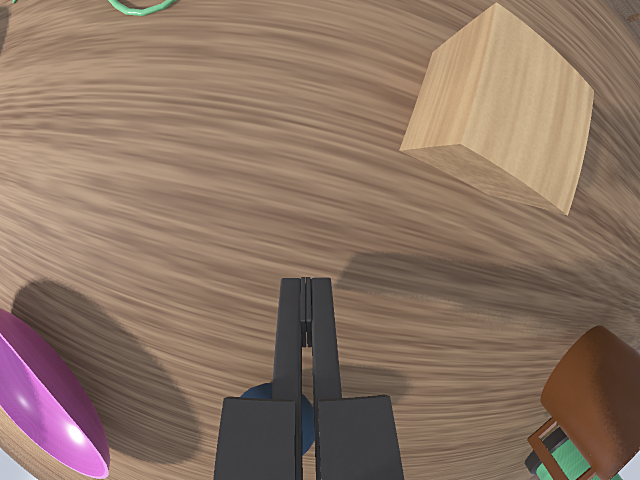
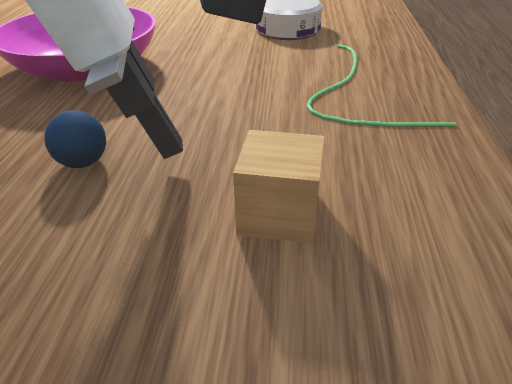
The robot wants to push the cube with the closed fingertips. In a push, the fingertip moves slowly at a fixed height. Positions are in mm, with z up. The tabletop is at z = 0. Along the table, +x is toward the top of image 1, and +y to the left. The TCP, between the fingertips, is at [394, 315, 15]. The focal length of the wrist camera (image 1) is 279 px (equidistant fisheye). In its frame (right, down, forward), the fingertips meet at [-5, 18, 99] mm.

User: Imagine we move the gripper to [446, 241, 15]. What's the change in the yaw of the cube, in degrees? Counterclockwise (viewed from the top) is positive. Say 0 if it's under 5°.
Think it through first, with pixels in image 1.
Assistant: The push goes from [306, 291] to [501, 153].
In image 1, it goes mostly right.
The center of mass is at [498, 117]. Projected to the push's height, it's at [484, 119].
The push's line passes below the center of mass.
Pushing right, below the center of mass, turns it counterclockwise.
Answer: 24

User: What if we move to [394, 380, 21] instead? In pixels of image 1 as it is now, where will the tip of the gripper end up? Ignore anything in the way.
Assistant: [138, 294]
